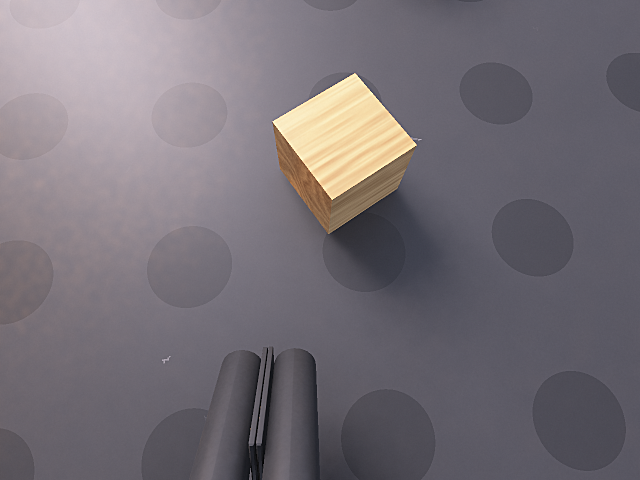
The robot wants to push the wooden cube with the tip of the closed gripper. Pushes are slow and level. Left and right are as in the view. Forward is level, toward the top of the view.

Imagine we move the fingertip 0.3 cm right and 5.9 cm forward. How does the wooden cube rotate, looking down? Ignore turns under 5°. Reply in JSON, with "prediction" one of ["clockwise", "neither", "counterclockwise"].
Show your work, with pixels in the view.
The push goes from (269, 364) to (287, 137).
In the view, it goes mostly up.
The center of mass is at (340, 158). Projected to the push's height, it's at (341, 152).
The push's line passes left of the center of mass.
Pushing up, left of the center of mass, turns it clockwise.
Answer: {"prediction": "clockwise"}

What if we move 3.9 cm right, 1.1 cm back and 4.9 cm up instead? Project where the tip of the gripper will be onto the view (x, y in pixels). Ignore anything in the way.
(567, 457)
